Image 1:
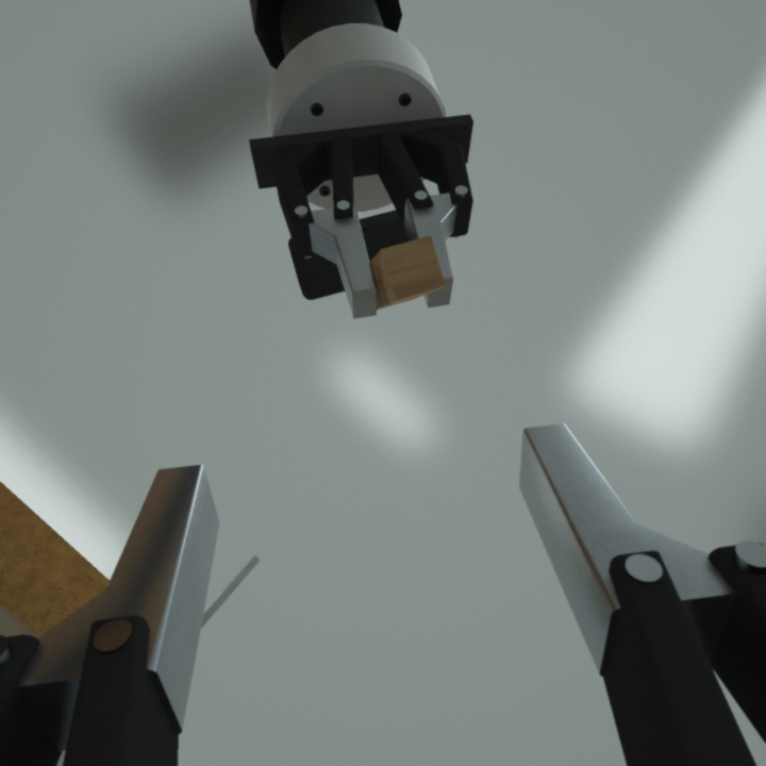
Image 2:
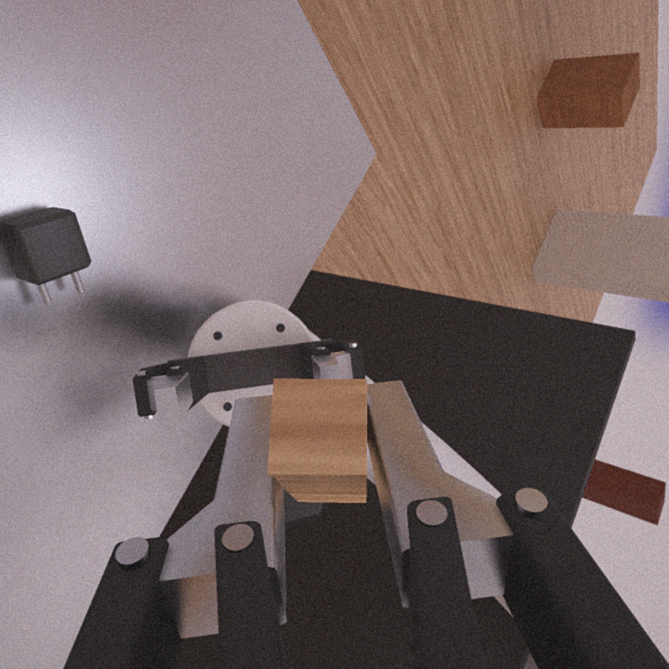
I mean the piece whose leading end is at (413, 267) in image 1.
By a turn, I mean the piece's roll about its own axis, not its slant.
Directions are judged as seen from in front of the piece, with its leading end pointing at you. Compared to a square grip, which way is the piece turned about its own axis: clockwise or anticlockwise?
Anticlockwise
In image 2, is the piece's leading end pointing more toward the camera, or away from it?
Away
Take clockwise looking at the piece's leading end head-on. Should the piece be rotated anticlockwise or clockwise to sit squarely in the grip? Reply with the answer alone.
Clockwise
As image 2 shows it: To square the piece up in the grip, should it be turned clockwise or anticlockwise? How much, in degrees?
Anticlockwise, 8°
